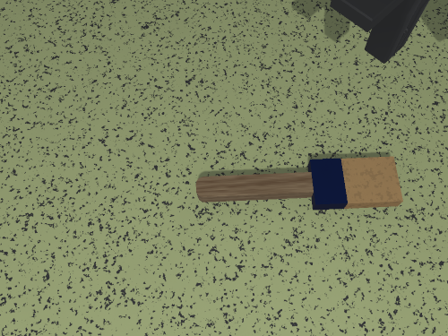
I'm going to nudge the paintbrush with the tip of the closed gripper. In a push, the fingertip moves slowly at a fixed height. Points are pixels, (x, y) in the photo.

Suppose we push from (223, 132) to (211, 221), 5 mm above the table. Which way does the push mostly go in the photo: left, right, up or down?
down

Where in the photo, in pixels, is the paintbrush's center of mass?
(313, 184)

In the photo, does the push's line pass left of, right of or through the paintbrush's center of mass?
Left of it

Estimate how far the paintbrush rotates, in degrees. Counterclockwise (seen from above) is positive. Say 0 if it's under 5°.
23
